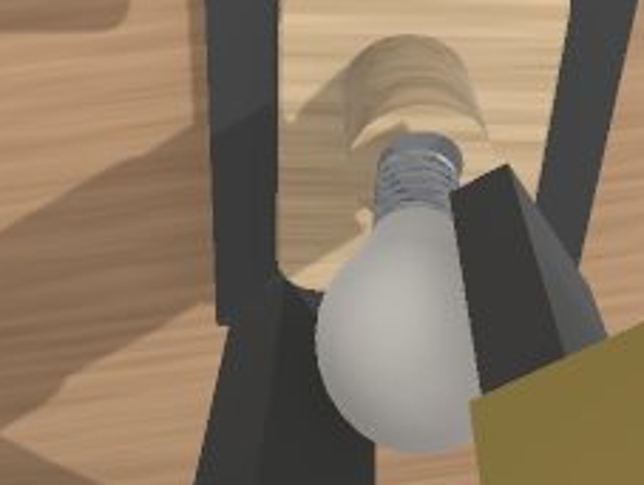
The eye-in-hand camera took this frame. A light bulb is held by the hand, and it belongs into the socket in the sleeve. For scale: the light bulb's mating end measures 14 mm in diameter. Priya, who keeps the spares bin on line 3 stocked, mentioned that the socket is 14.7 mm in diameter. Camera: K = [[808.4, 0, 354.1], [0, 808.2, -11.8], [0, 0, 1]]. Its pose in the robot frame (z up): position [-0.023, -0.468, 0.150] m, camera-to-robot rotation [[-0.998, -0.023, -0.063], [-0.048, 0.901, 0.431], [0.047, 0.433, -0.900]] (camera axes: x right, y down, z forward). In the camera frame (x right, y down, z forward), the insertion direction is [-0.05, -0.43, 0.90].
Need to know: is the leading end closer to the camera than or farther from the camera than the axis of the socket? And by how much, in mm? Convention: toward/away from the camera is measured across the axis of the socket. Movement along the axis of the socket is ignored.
1 mm closer

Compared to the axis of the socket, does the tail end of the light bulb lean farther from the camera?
yes

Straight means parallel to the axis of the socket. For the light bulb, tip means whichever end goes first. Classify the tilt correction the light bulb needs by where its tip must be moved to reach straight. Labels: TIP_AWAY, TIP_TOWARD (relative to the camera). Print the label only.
TIP_AWAY

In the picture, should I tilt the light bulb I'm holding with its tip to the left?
Yes

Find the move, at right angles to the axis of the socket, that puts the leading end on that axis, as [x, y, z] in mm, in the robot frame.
[-1.0, 0.4, 0.0]

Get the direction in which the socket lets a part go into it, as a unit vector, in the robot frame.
[0.00, 0.00, -1.00]

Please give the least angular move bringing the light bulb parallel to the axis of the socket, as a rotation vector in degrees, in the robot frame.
[4, -6, 0]

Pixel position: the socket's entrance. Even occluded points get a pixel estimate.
(420, 167)

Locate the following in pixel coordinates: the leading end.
(417, 178)

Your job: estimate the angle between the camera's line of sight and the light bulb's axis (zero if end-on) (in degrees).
42.2

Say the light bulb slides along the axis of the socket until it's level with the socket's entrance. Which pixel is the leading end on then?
(414, 164)
